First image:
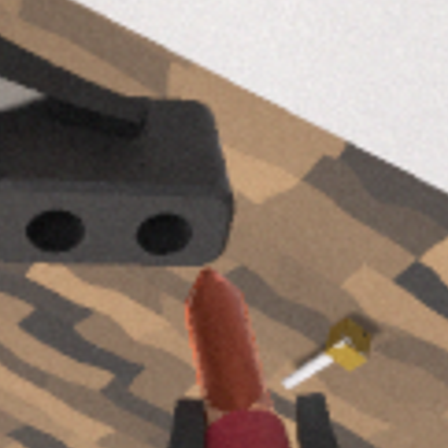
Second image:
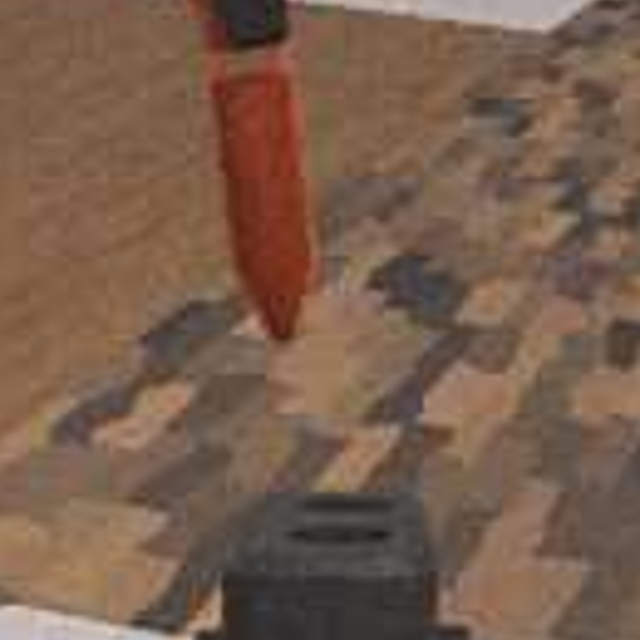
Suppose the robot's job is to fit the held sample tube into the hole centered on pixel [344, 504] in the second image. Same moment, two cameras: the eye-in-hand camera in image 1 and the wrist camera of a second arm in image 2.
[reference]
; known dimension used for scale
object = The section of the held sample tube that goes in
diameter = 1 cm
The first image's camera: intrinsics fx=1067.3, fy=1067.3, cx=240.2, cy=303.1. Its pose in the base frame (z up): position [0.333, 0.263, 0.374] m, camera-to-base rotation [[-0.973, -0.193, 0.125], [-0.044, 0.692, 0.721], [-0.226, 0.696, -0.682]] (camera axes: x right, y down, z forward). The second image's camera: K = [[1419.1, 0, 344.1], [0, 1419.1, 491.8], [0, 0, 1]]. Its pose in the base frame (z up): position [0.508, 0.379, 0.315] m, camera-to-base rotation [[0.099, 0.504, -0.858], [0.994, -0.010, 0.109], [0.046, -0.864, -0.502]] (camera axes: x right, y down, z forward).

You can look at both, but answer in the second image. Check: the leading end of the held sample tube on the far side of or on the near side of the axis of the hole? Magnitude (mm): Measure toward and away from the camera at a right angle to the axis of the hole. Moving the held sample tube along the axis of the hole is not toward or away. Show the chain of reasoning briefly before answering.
The second image: leading end at [284, 348], hole at [344, 504]
The first image: leading end at [206, 272], hole at [164, 234]
Let g be the gap along the axis, d the offset away from the second image's camera, and s the offset to the right in the second image
s ≈ -6.7 mm
In the second image it looks 17.5 mm out along the axis: 0.99 g + 0.15 d = 17.5
In the first image it looks 6.1 mm across the axis (right is positive): 0.98 d - 0.2 s = 6.1
Solving: g = 16.9 mm, d = 4.9 mm
Answer: 4.9 mm to the far side
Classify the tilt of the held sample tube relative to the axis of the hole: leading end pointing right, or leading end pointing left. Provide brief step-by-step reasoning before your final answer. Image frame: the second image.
Leading end at [284, 348]
30 mm back along its center line: [249, 75]
If it were straight, that would be at [284, 74]
The difference has a component of 34.9 px left
At about 9.14 px/mm, that's 34.9 / 9.14 = 3.8 mm
Its back end leans asin(3.8 / 30) = 7° that way, so its leading end points right
Answer: Right
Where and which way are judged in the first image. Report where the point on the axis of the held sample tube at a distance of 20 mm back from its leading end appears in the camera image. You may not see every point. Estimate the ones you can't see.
[224, 350]
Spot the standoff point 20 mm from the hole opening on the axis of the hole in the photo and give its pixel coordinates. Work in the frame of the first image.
[177, 313]
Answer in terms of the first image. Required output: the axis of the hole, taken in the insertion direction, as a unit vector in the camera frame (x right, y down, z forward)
[-0.16, -0.72, 0.68]
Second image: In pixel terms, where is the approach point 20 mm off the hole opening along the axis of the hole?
[345, 323]
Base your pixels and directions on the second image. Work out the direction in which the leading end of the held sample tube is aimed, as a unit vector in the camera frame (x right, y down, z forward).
[0.12, 0.98, 0.15]
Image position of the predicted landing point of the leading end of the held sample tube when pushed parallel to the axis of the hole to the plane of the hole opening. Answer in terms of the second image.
[284, 498]
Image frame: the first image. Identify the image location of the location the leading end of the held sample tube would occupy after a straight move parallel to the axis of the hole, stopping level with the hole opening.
[193, 206]
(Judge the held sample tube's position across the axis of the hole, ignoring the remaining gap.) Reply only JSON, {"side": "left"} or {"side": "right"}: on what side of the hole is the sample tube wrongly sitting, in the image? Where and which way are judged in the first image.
{"side": "right"}
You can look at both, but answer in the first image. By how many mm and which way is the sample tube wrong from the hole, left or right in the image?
6.2 mm right
